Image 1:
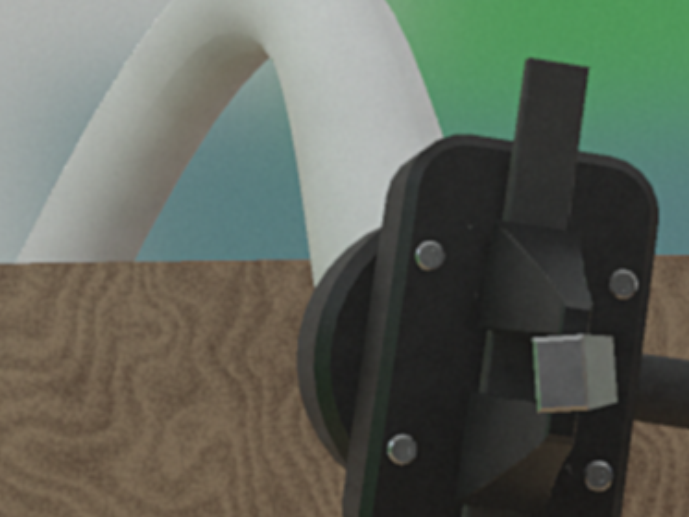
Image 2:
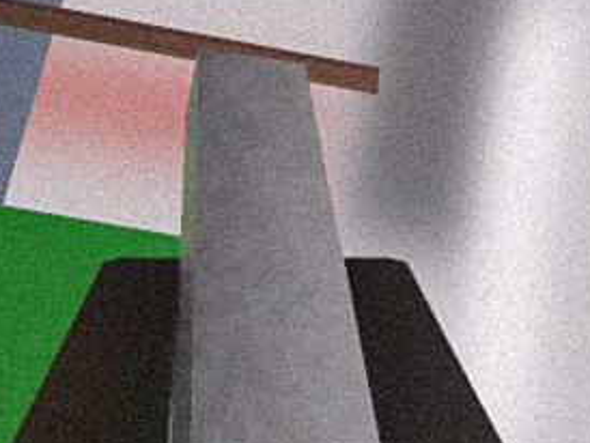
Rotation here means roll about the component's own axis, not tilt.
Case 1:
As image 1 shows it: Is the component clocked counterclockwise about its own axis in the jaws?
Yes

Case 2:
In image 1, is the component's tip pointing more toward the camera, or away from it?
Toward

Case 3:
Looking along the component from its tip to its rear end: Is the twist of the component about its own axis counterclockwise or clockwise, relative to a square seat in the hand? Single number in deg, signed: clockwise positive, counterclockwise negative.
-11
